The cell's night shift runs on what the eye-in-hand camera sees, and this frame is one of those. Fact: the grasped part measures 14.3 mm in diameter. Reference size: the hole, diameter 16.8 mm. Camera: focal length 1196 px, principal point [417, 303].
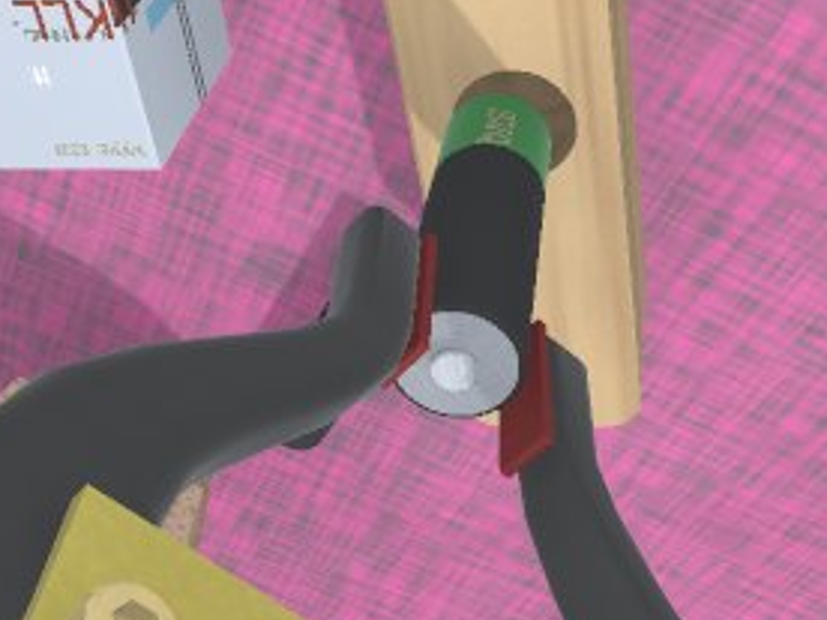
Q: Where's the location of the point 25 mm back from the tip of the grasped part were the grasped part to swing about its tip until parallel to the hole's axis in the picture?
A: [472, 253]
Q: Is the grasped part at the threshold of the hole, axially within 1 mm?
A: yes
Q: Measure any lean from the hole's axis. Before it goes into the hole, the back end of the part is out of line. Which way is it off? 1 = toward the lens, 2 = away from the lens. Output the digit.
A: 1
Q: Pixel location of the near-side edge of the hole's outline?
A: [526, 71]
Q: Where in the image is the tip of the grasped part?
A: [497, 141]
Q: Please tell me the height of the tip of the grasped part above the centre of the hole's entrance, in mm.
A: 0.8 mm
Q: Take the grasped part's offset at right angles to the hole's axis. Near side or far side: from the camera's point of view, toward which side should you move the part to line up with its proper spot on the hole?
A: Near side
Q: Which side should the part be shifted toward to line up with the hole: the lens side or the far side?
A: the lens side
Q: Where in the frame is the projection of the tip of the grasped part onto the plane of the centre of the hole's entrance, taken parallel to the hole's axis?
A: [498, 138]
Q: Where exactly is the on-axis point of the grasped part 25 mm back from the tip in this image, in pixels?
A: [479, 237]
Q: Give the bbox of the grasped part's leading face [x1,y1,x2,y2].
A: [444, 92, 550, 188]
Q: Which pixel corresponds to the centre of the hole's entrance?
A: [513, 126]
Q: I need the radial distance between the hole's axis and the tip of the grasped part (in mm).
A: 2.9 mm
